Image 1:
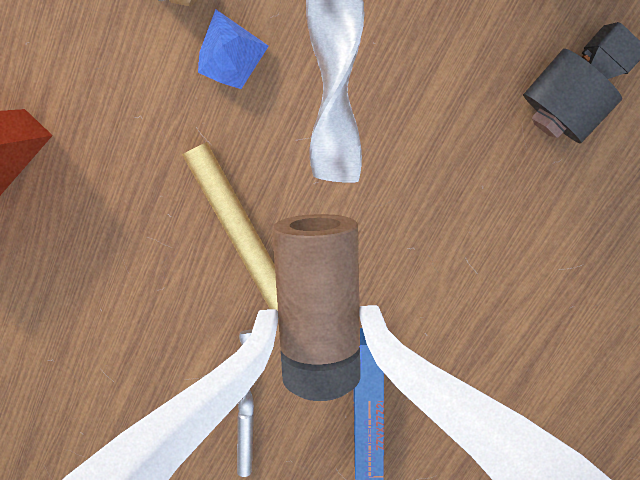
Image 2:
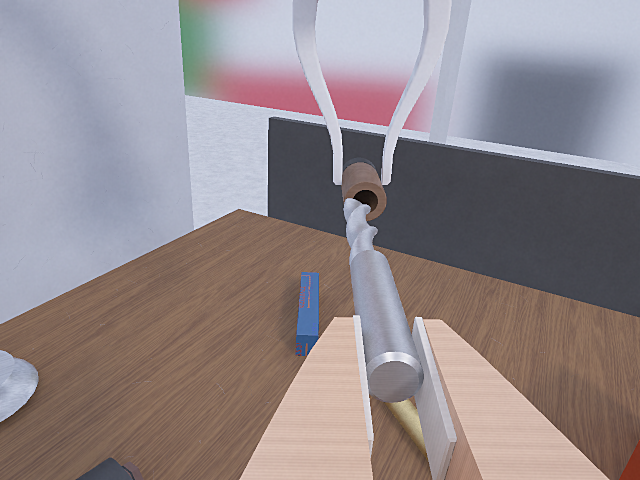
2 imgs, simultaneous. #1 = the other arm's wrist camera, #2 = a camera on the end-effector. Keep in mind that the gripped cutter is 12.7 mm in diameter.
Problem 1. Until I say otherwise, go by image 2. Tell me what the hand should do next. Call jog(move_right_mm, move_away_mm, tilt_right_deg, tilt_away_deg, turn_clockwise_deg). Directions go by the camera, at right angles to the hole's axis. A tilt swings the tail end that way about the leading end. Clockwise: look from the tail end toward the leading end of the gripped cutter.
jog(4.8, 3.4, 0, 6, 0)

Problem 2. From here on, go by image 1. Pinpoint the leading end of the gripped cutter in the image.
[335, 178]

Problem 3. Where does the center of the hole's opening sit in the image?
[315, 224]

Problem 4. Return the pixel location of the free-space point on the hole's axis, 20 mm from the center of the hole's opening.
[311, 145]

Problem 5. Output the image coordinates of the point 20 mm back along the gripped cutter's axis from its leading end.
[335, 93]

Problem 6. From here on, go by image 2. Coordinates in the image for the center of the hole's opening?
[365, 201]

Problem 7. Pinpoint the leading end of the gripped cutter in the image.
[356, 206]

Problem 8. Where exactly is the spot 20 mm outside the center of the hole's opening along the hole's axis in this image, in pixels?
[369, 217]

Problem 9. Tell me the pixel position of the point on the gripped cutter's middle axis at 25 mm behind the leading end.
[359, 222]

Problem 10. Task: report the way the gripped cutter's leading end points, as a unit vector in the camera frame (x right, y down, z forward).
[0.02, -0.34, 0.94]

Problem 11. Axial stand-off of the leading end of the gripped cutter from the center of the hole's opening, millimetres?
12 mm

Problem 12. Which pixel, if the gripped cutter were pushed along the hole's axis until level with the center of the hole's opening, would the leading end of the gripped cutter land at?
[354, 198]

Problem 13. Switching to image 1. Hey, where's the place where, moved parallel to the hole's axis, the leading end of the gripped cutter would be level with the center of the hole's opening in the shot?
[336, 225]

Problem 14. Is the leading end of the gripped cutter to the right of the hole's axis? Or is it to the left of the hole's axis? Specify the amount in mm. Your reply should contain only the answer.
6 mm right

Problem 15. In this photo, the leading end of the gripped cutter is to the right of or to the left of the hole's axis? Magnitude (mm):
6 mm right
